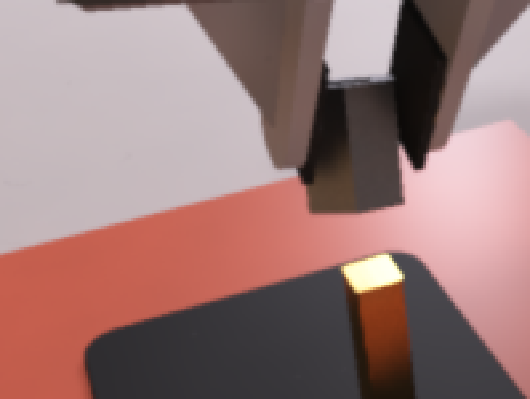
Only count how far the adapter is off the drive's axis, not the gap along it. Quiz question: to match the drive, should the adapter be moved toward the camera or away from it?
Toward it
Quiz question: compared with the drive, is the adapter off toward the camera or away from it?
Away from it
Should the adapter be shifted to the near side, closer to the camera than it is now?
Yes
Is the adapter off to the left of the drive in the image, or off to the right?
It's off to the left.
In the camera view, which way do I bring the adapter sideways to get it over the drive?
To the right
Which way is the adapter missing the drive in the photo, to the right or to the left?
It's missing it to the left.
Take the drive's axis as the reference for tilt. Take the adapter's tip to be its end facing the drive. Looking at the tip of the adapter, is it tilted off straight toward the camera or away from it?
Toward
